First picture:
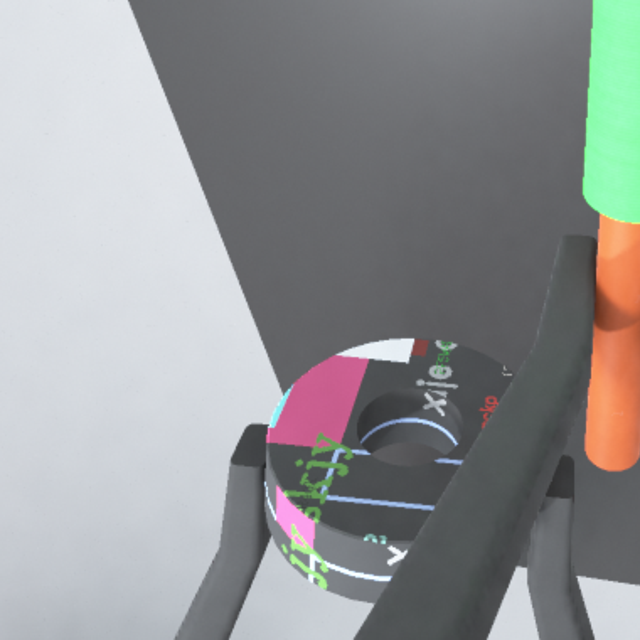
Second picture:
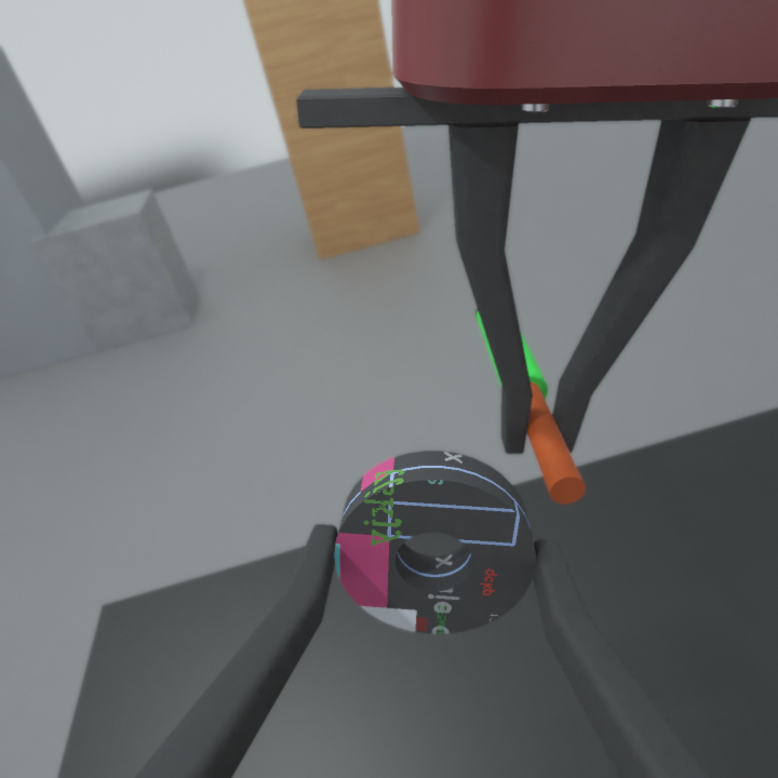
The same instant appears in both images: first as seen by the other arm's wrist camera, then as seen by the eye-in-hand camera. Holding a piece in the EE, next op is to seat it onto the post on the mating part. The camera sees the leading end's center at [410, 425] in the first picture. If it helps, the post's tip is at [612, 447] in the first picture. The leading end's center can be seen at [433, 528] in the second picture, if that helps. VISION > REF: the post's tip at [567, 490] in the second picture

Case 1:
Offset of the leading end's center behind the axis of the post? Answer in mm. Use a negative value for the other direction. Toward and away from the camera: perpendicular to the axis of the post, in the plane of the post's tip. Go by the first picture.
10

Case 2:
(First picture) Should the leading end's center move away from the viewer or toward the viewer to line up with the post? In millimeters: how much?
10 mm toward

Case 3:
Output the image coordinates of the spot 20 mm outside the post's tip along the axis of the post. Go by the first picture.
[605, 535]

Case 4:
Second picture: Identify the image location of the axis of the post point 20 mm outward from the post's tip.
[592, 550]

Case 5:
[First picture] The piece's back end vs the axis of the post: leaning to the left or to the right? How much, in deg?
5 degrees left

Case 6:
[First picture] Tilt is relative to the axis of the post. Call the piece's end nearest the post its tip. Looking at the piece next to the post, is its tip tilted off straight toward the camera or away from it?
Its tip is tilted off away from the camera.

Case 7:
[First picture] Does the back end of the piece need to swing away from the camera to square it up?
Yes

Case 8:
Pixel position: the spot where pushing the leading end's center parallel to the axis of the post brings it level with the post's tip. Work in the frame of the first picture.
[409, 400]

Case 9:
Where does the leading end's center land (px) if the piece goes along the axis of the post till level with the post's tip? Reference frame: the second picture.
[432, 512]

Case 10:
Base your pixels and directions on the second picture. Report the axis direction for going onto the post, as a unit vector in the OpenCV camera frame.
[-0.01, -0.51, 0.86]

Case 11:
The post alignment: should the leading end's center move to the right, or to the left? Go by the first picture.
right

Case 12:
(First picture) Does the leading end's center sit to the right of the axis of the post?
no

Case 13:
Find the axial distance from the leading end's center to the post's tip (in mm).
6

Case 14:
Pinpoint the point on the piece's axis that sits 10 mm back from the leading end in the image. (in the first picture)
[406, 471]
